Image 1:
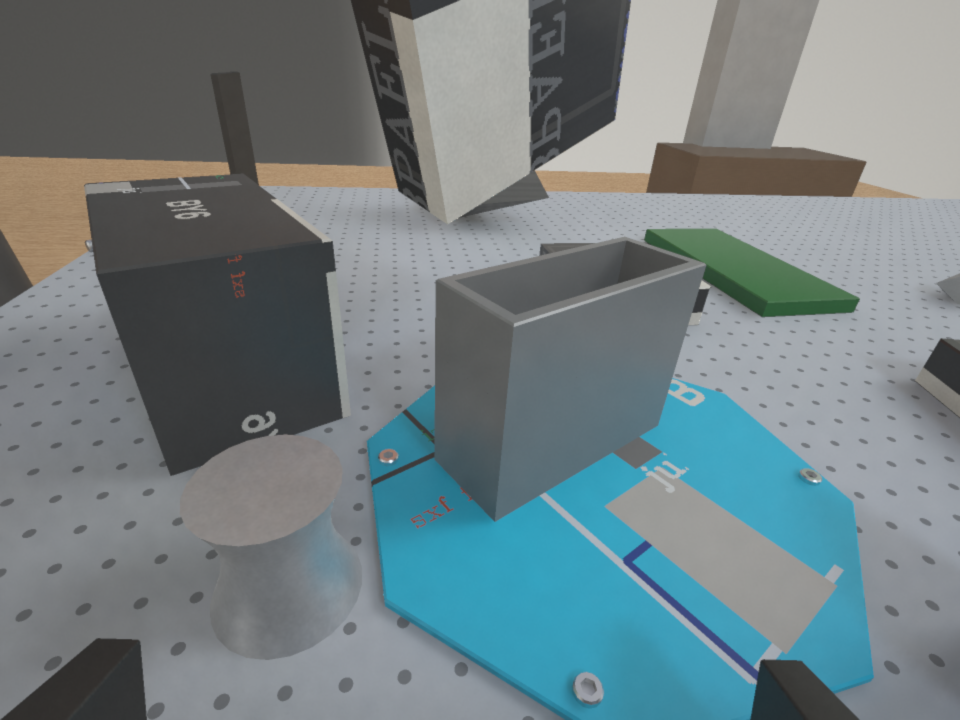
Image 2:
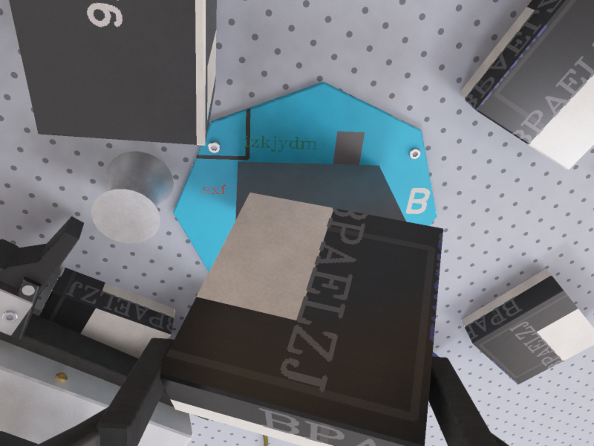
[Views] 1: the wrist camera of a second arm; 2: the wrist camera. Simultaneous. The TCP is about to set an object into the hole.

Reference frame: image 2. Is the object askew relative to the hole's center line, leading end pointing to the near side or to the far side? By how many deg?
7° to the near side
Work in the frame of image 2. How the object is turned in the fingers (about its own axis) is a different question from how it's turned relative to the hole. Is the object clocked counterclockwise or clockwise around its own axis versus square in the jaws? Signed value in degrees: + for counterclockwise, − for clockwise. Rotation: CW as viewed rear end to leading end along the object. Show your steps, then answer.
Across its leading end, its midline runs from [255, 212] to [434, 247]
Square in the fingers, that would run from [255, 208] to [432, 252]
So it's rolled about 4° counterclockwise
=> 4
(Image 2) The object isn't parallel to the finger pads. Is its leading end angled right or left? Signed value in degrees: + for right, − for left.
13
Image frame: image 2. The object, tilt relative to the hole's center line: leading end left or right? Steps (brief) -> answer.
Leading end at [341, 229]
50 mm back along its center line: [296, 385]
If it were straight, that would be at [380, 368]
The difference has a component of 87.2 px left
At about 4.56 px/mm, that's 87.2 / 4.56 = 19.1 mm
Its rear end leans asin(19.1 / 50) = 22° that way, so its leading end points right
=> right
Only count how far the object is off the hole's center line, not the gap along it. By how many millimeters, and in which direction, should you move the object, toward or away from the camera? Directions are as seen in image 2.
26.3 mm away from the camera
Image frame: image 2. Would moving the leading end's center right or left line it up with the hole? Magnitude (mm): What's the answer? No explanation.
8.6 mm left
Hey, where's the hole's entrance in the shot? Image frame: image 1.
[581, 270]
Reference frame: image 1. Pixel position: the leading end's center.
[511, 156]
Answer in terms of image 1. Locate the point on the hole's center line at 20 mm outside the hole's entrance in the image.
[596, 178]
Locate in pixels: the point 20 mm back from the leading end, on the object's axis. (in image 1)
[508, 69]
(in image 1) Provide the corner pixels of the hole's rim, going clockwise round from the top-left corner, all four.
[454, 280], [626, 240], [689, 261], [515, 315]
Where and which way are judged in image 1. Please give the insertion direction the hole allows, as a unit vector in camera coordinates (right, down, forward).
[-0.05, 0.86, 0.51]
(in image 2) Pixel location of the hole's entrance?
[321, 258]
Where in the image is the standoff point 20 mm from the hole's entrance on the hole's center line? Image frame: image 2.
[329, 297]
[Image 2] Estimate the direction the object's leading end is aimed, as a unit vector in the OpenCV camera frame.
[0.27, -0.70, 0.66]
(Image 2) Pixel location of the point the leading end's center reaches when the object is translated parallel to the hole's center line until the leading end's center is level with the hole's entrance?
[331, 194]
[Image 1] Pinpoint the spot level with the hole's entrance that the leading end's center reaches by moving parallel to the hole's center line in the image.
[505, 237]
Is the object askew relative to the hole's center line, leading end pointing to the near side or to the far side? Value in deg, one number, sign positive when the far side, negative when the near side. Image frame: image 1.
23
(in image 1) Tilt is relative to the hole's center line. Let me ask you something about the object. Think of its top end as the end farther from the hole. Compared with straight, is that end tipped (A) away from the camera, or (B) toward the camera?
B
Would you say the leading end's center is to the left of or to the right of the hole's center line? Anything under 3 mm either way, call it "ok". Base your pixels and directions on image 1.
left
